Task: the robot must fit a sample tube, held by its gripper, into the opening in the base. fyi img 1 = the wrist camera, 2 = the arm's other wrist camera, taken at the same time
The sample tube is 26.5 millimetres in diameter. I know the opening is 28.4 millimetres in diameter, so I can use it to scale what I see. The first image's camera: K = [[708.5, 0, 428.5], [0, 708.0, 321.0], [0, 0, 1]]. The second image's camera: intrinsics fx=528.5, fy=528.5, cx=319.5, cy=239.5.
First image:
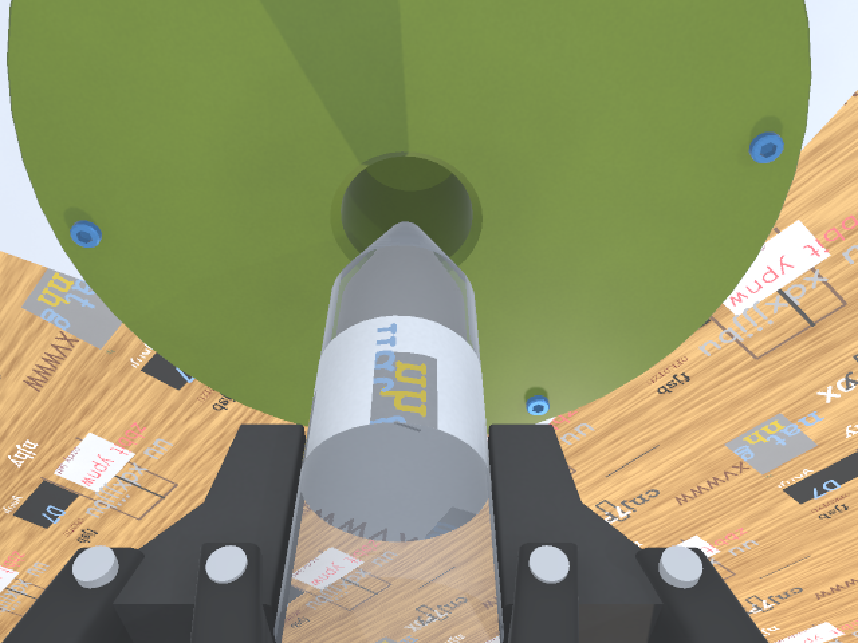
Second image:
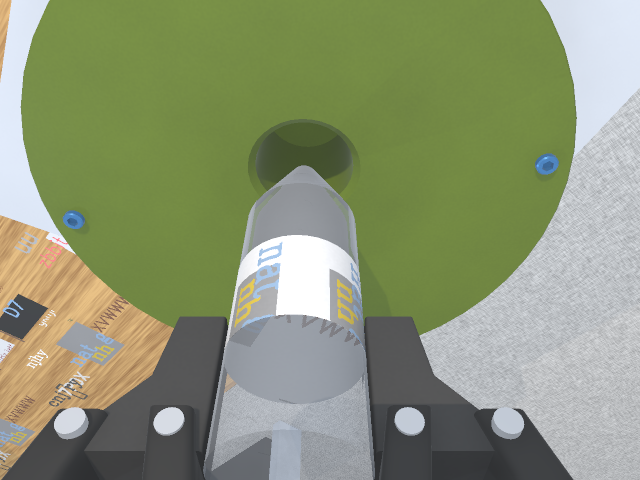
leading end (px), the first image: [405, 235]
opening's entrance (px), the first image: [406, 221]
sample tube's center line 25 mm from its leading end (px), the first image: [402, 309]
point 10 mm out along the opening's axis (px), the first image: [405, 247]
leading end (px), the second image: [304, 175]
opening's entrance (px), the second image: [304, 170]
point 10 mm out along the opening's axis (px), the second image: [303, 190]
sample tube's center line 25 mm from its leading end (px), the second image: [301, 231]
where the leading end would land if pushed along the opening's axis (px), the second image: [304, 168]
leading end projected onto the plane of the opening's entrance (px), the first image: [406, 225]

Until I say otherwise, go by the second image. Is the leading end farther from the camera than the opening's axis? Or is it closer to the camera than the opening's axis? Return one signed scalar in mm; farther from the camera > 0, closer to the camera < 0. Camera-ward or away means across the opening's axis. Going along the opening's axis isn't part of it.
-0.8

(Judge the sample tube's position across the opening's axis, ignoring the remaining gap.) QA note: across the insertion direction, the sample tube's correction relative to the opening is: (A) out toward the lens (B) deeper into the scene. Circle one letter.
B
